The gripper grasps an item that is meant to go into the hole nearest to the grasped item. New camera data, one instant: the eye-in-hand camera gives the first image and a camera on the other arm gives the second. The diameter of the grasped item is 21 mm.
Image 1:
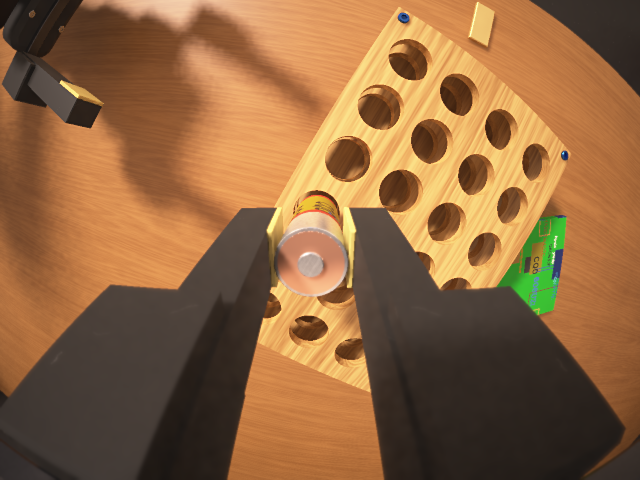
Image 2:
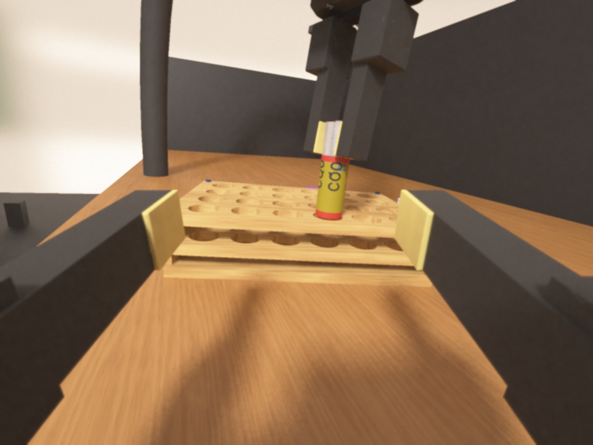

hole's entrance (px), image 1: (316, 213)
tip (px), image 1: (316, 215)
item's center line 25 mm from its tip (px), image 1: (315, 226)
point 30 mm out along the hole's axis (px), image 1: (314, 226)
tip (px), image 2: (328, 215)
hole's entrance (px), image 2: (327, 216)
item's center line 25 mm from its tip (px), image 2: (332, 184)
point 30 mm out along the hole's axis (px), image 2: (332, 178)
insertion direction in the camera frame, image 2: [-0.09, 0.95, 0.29]
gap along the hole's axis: 0 mm
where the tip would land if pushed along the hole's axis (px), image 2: (328, 215)
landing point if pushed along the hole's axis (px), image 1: (316, 215)
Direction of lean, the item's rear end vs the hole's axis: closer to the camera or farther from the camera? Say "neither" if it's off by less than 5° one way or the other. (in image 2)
neither
